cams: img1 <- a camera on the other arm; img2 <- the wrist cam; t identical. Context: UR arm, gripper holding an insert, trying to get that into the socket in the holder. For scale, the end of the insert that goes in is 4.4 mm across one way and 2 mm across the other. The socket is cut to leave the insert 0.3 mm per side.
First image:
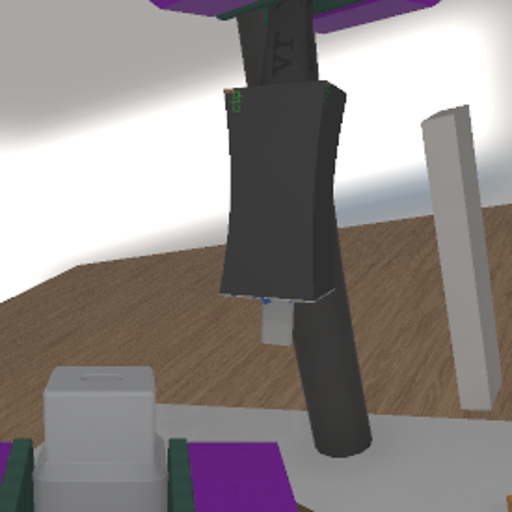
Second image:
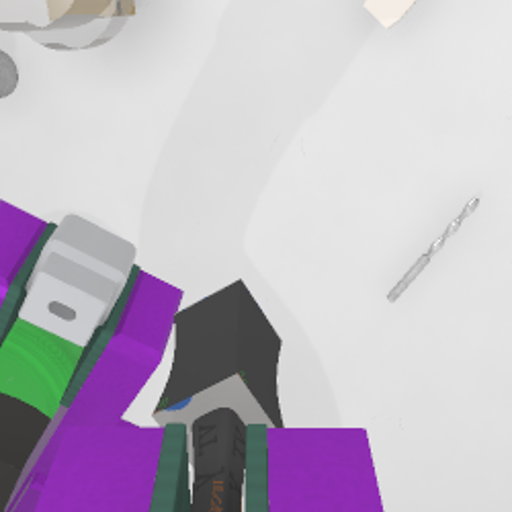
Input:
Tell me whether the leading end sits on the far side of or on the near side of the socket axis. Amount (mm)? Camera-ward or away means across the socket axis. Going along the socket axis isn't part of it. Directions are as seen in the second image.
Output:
near side, 10 mm

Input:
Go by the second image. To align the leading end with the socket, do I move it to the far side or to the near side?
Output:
far side

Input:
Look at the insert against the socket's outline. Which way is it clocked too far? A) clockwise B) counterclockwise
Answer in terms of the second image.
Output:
A

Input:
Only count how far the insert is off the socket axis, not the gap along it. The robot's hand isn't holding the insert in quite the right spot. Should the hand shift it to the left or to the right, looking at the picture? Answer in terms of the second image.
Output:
It should shift it to the left.

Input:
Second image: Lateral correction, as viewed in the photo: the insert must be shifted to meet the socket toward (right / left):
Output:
Left

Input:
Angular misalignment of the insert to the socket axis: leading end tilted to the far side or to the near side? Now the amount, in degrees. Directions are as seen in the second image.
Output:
far side, 1.3 deg

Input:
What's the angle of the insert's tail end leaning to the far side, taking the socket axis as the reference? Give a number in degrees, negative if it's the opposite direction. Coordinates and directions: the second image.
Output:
-1.3

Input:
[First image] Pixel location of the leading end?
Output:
[276, 343]

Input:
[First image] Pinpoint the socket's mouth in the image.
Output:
[101, 378]

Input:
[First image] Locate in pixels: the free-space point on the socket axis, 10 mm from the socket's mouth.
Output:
[100, 293]

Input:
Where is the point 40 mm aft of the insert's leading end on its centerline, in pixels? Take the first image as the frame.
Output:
[289, 35]

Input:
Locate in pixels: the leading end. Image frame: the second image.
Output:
[229, 306]

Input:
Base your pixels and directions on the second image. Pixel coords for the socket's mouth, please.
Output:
[62, 311]

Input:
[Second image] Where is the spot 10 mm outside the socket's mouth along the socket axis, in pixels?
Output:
[45, 343]

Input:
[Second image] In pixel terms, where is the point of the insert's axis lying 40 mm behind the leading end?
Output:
[219, 468]

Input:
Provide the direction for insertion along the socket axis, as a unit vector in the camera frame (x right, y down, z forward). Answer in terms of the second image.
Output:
[0.02, -0.48, 0.88]

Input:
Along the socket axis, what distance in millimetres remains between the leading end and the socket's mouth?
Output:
0 mm

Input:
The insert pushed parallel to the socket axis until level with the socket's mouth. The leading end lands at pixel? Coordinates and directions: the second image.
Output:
[230, 306]

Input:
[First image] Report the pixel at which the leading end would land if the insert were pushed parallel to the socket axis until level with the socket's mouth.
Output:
[276, 344]
